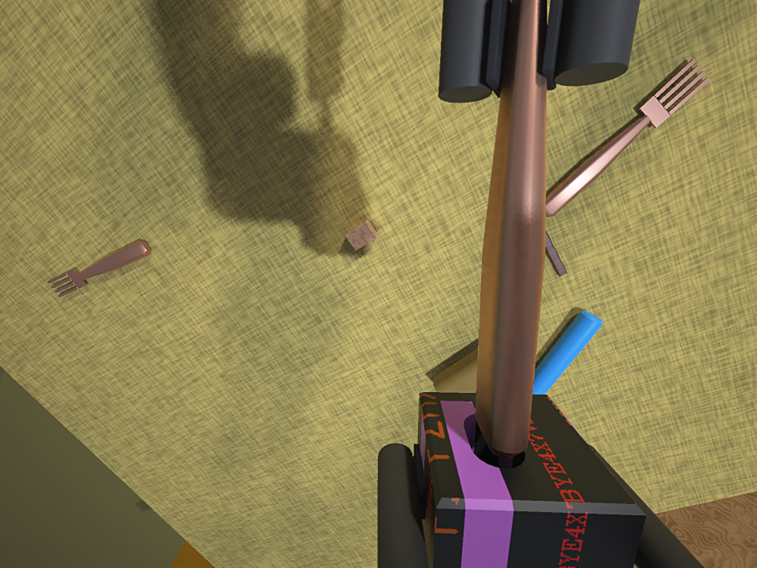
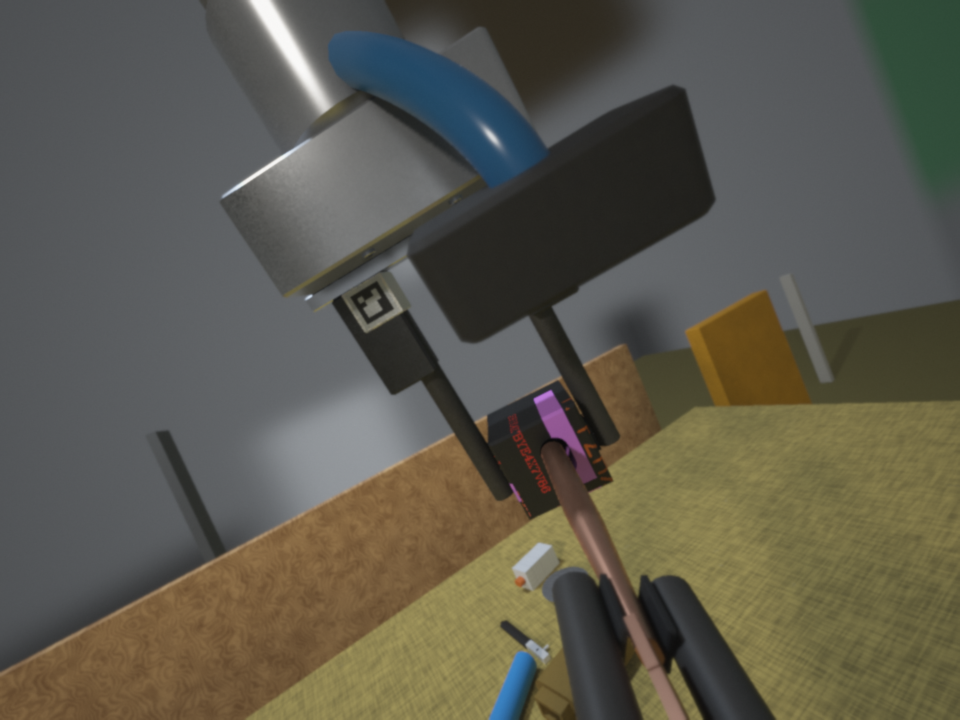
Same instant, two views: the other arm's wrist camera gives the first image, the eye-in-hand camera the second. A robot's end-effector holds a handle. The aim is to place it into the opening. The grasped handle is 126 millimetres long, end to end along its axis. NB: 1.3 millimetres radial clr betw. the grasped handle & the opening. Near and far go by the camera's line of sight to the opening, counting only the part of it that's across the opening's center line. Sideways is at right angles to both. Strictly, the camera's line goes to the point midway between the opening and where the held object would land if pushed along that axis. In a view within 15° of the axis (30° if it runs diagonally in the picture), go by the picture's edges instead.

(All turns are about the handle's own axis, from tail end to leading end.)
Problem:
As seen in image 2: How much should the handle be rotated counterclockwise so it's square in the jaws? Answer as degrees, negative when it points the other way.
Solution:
-30
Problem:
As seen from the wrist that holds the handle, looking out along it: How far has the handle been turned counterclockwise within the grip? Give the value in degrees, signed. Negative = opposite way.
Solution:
30
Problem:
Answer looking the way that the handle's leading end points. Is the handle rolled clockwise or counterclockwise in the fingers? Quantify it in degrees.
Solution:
30 degrees counterclockwise
